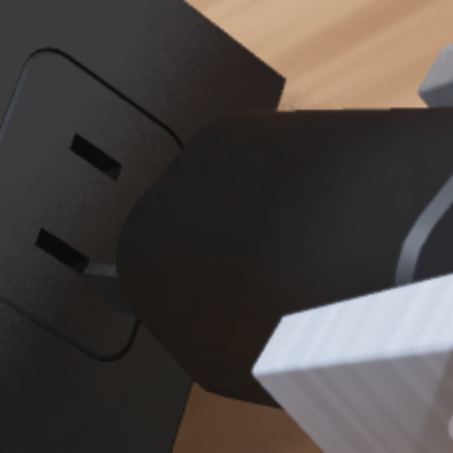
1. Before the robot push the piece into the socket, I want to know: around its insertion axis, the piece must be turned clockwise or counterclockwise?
Counterclockwise
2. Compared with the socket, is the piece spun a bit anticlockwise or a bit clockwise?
clockwise
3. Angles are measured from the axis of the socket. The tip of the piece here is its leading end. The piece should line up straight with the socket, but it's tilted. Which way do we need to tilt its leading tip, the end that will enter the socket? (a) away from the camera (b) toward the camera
b
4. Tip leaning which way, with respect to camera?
Away from the camera.
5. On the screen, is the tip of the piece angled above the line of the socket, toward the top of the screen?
Yes
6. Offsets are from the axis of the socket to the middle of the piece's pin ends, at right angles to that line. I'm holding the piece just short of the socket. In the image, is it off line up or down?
down
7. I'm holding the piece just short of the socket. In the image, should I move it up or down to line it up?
up
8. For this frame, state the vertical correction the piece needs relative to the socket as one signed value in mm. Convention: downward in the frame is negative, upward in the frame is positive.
+6.5 mm
